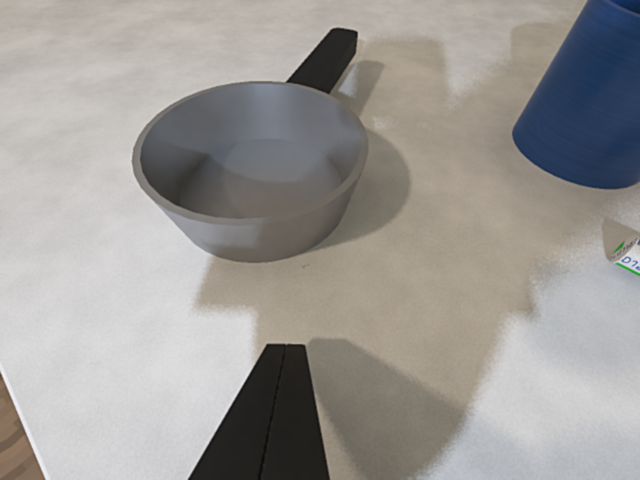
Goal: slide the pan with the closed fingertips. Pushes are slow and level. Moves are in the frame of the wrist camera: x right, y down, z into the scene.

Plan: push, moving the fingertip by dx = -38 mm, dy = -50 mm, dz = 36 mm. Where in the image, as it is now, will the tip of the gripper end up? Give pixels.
(215, 219)

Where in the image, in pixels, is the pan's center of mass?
(268, 162)

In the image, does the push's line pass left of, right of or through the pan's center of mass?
Left of it

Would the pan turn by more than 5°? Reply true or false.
true

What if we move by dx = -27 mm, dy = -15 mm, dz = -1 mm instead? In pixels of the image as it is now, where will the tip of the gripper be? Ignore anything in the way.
(210, 311)
